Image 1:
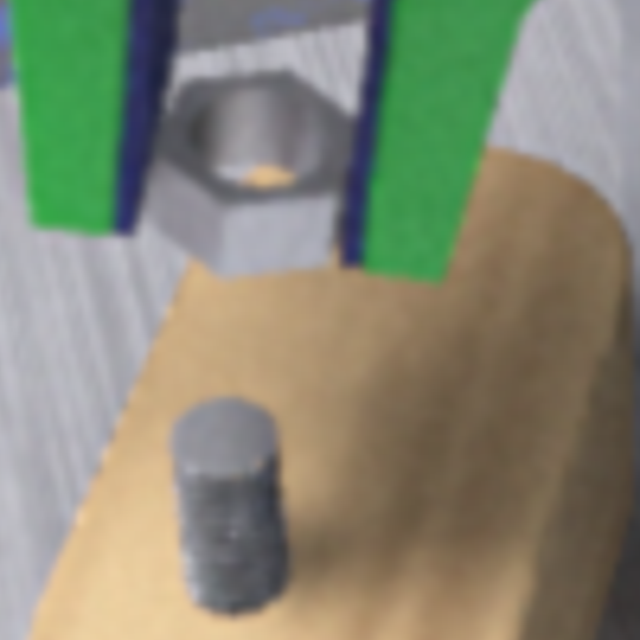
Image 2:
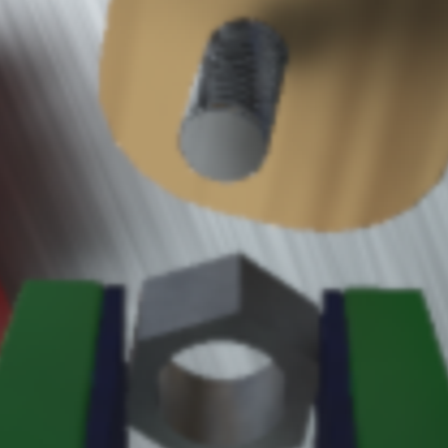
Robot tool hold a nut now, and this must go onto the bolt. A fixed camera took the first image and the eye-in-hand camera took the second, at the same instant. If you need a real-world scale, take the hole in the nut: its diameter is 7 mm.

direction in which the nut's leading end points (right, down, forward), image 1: [-0.14, 0.79, 0.60]
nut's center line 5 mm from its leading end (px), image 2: (221,394)
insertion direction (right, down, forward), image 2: [0.16, -0.42, 0.89]
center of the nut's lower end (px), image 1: (251,211)
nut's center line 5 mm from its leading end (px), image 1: (258,138)
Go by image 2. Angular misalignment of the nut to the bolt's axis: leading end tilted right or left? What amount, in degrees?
8 degrees left
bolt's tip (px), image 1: (223,434)
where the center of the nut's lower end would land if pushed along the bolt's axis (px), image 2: (262,153)
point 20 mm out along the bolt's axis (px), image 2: (165,364)
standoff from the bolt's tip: 16.5 mm
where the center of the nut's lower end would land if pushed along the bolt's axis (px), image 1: (271,439)
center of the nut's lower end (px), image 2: (222,329)
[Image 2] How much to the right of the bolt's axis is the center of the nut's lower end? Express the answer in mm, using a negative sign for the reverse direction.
2.6
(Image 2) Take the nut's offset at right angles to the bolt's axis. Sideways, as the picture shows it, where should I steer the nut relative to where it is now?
Further left
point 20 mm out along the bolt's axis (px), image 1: (196,155)
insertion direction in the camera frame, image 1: [0.00, 0.79, 0.61]
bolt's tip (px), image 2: (222,146)
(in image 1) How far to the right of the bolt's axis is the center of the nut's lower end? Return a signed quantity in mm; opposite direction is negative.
2.5
